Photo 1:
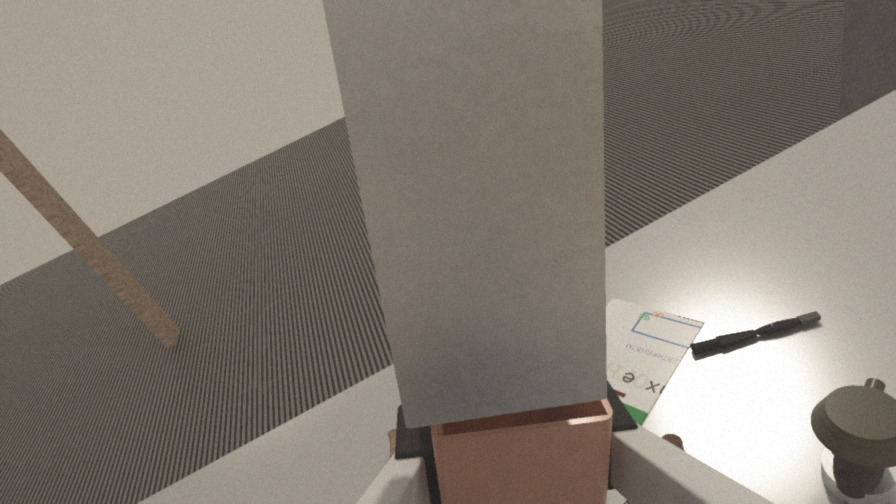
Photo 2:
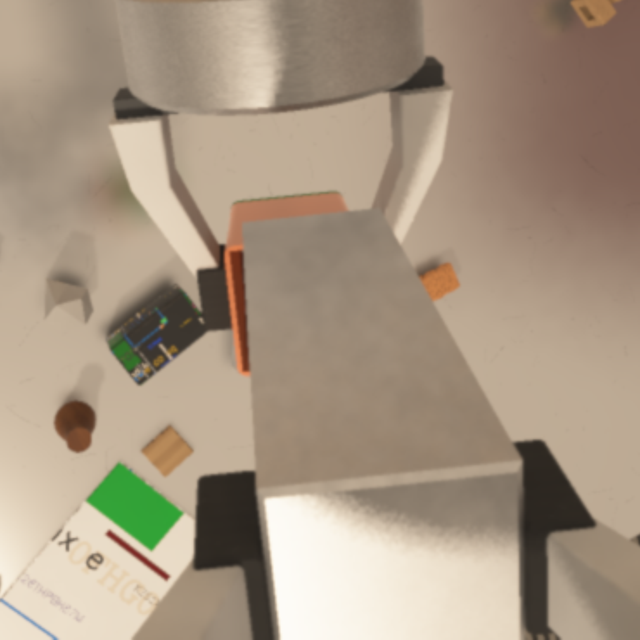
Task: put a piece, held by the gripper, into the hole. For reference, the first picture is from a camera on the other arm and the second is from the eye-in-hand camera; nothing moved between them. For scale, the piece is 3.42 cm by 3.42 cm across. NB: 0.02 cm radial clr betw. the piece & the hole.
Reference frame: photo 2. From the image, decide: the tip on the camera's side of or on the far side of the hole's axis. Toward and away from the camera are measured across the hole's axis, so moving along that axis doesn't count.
Camera's side
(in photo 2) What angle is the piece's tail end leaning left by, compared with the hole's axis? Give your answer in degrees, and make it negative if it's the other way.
-1
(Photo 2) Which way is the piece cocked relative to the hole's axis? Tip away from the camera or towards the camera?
Towards
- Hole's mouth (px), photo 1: [507, 369]
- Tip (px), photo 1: [492, 360]
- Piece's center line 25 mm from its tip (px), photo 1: [479, 245]
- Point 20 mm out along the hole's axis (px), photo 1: [503, 296]
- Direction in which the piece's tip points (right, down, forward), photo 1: [0.13, 0.92, 0.37]
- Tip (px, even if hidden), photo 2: [315, 277]
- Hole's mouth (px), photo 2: [299, 306]
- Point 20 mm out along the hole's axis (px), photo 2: [303, 332]
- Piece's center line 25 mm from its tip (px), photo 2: [326, 318]
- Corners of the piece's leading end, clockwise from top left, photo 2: [246, 224], [375, 210], [382, 328], [259, 342]
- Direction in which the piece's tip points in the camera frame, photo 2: [-0.03, -0.29, 0.96]
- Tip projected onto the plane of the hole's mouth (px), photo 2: [313, 264]
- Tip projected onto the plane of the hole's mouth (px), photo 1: [495, 407]
